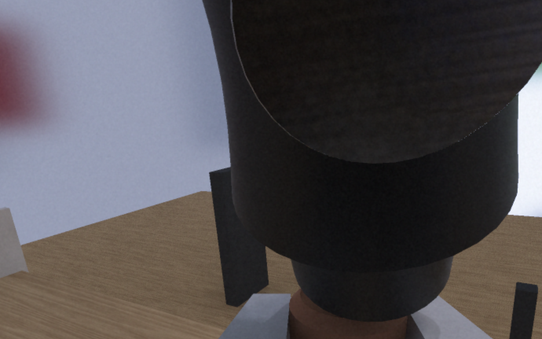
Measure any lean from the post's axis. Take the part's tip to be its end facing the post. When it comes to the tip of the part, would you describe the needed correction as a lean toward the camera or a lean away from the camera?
Toward
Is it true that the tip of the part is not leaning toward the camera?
Yes
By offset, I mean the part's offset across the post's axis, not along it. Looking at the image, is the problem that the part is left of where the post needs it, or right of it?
It's right of it.
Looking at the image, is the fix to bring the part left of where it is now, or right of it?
The fix is to bring it left.
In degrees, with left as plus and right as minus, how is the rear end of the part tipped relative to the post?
+4°
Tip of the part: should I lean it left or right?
Left.
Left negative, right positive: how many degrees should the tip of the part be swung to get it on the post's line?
-4°
